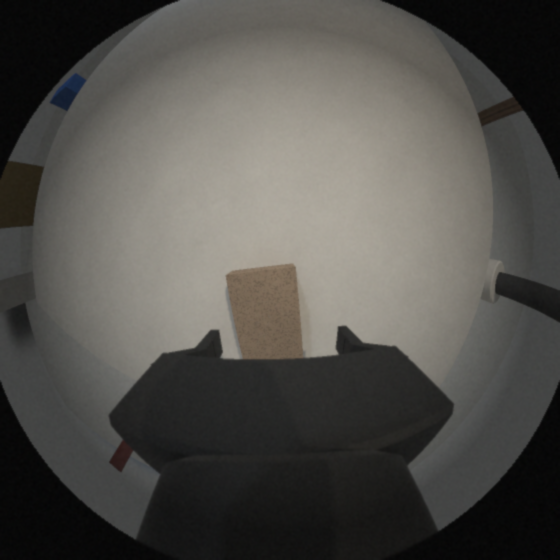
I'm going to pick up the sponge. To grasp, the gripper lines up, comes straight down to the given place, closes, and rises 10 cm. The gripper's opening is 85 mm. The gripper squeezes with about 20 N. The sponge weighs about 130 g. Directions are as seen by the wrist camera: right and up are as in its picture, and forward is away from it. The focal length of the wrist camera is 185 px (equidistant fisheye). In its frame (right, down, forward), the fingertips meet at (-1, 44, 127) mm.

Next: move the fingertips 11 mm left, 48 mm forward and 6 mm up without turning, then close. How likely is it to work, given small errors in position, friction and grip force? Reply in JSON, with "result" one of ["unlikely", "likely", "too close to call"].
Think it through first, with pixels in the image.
Open fingertips: (225, 319) and (311, 317)
Their height above the table: 23 mm
Way in: clear.
The fingers overlap it by 4 mm from their tips.
Width at the pads: 64 mm
Once gripped, the pads press on it about 5° from head-on.
Weight: about 130 g
Center of mass: (267, 316), 1 mm horizontally from the middle of where it's gripped
The pads can hold that.
Answer: {"result": "likely"}

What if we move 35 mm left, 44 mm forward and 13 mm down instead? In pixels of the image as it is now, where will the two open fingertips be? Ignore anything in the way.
(202, 337) and (286, 337)

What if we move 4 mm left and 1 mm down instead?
(216, 341) and (331, 339)

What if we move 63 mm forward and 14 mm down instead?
(239, 334) and (318, 332)
